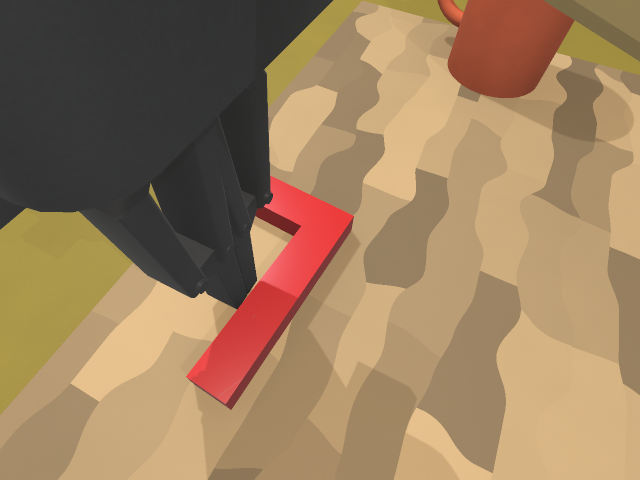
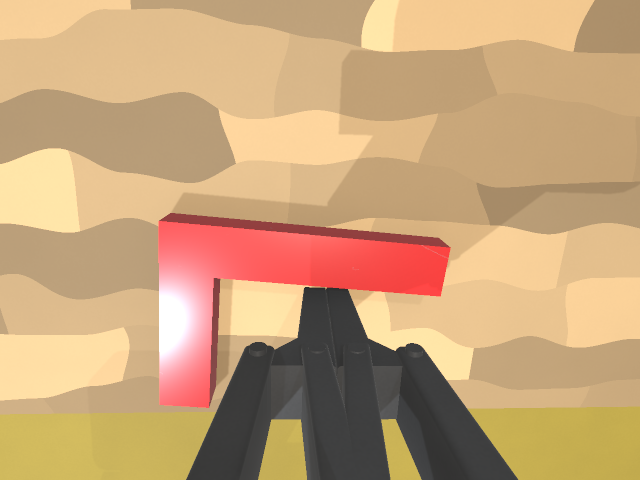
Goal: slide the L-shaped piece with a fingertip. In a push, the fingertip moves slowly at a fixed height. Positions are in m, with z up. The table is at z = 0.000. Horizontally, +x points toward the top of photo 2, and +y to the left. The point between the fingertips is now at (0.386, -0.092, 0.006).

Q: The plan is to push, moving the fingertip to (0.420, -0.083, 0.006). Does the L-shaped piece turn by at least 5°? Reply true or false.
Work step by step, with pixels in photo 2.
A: The push goes from (325, 307) to (297, 219).
In photo 2, it goes mostly up.
The center of mass is at (263, 283).
The push's line passes right of the center of mass.
Pushing up, right of the center of mass, turns it counterclockwise.
Answer: true
